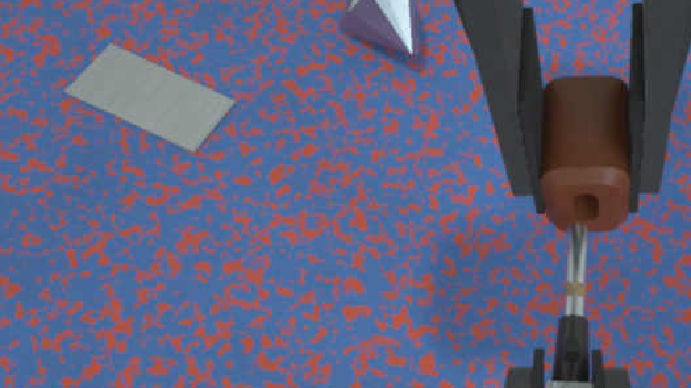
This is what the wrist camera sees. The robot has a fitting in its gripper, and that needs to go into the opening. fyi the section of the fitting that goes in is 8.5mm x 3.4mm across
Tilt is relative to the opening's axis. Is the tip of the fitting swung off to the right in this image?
Yes.
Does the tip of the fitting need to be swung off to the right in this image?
No.
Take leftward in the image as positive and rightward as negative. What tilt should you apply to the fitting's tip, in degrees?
2°
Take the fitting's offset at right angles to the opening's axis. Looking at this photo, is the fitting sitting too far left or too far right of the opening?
It's sitting too far left.
